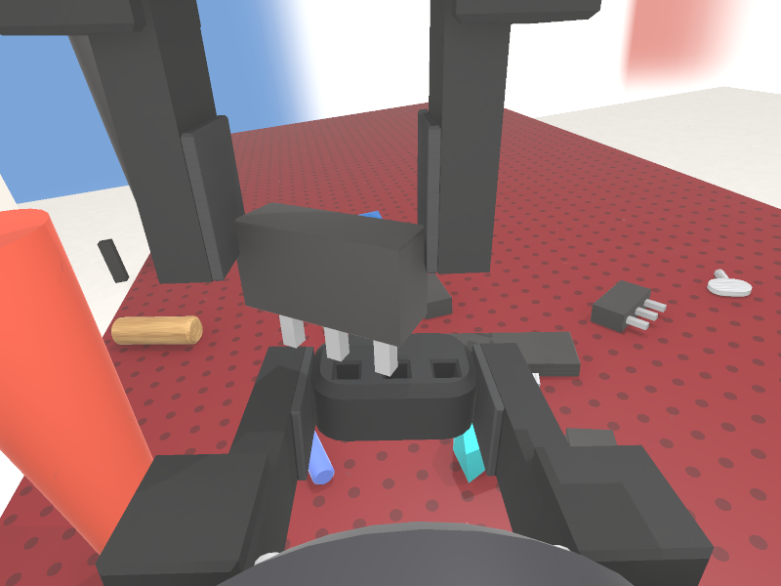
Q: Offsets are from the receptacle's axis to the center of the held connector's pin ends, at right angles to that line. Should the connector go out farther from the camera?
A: Yes

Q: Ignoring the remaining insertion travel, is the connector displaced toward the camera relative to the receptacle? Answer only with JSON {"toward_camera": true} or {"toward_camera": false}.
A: {"toward_camera": true}

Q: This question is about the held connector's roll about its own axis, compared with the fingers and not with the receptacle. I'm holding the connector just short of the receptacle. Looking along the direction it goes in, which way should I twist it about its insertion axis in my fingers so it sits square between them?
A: Counterclockwise

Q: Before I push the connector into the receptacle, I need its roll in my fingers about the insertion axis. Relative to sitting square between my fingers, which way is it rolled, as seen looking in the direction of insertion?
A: Clockwise

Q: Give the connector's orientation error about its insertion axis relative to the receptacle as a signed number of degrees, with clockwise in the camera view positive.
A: 28°

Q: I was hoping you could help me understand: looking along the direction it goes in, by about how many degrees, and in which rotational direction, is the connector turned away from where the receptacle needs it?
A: 28° clockwise

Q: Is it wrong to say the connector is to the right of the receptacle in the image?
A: Yes

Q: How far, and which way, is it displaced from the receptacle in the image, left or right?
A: 13.4 mm left

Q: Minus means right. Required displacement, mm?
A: -13.4 mm

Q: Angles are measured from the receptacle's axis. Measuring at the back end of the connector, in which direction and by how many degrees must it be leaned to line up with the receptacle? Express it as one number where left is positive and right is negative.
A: -2°

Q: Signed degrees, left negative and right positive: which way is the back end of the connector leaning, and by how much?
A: -2°

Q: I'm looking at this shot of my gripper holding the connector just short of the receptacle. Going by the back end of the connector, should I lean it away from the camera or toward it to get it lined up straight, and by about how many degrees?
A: Toward the camera, 2°
